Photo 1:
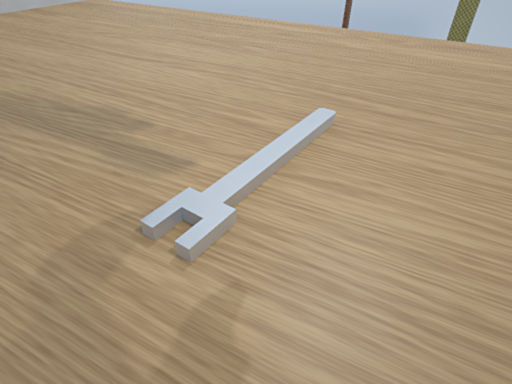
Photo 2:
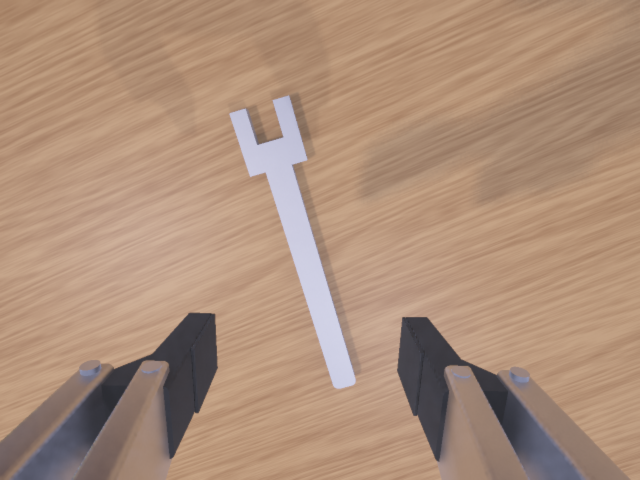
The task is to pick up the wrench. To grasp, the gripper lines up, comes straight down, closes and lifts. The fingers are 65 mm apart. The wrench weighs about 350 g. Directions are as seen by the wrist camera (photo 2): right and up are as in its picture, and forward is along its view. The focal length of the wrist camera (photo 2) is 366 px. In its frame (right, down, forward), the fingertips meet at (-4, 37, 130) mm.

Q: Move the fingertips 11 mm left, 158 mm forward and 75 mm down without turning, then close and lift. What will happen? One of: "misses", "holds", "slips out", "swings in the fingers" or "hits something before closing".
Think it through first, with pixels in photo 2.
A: Open fingertips: (259, 381) and (341, 382)
Their height above the table: 3 mm
Way in: a finger hits the wrench at (343, 387).
Answer: hits something before closing

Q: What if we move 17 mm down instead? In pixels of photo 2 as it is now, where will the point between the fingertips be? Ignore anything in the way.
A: (308, 390)

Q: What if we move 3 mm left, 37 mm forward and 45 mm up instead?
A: (304, 221)

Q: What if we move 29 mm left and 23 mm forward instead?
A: (240, 327)

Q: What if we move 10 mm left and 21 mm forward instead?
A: (285, 328)
